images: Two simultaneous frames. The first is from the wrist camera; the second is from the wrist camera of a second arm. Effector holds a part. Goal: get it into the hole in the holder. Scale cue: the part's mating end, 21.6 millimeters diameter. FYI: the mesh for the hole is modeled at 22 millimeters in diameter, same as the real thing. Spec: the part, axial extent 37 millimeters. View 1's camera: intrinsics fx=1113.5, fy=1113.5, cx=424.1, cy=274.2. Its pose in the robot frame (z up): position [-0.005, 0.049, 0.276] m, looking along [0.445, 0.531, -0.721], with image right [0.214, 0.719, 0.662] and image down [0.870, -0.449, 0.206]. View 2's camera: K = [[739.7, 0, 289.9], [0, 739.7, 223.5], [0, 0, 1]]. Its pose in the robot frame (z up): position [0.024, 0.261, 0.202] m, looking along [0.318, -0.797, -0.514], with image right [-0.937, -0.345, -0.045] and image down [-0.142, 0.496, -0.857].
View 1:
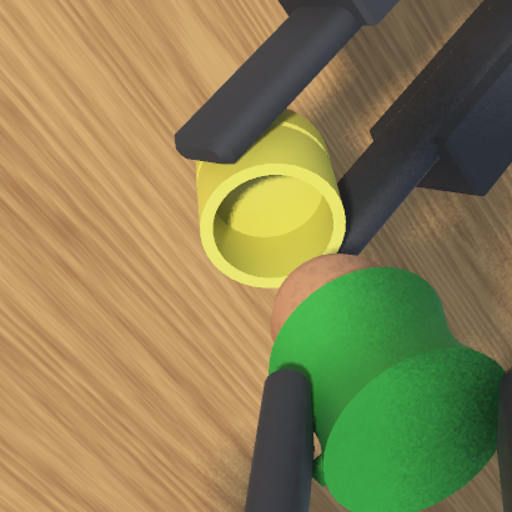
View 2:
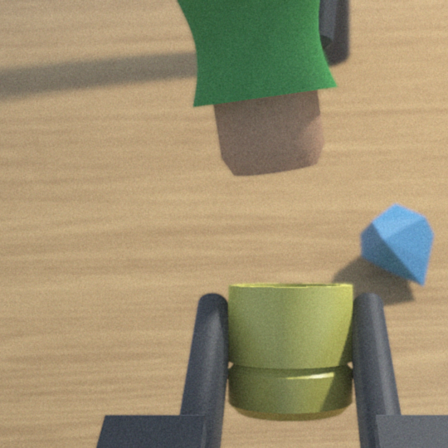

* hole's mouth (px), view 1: [273, 227]
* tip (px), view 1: [323, 299]
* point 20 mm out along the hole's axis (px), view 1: [284, 288]
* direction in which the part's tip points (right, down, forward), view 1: [-0.44, -0.51, 0.73]
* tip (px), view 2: [275, 168]
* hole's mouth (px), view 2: [290, 285]
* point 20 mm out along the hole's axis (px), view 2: [290, 191]
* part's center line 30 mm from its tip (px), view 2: [254, 21]
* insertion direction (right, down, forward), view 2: [0.00, 1.00, -0.05]
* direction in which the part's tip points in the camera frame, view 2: [0.14, 0.98, 0.17]
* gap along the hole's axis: 24.3 mm
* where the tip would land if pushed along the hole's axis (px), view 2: [275, 285]
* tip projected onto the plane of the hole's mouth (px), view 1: [307, 224]

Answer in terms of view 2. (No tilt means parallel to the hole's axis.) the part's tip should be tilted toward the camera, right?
yes

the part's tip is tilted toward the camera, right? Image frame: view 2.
no

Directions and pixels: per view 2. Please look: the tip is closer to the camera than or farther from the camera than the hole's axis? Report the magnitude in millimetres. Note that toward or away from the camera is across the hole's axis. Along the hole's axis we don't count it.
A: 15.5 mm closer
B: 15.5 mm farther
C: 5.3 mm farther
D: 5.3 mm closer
D

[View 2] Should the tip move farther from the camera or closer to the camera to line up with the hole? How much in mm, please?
farther, 5.3 mm

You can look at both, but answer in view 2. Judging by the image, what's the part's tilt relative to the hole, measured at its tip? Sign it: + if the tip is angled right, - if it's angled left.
8°

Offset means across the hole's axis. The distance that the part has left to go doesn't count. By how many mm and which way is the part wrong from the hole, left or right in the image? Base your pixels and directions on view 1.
6.1 mm right

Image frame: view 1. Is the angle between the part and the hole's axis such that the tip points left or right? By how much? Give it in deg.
left, 15°

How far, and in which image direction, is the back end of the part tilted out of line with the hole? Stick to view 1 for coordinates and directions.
15° to the right
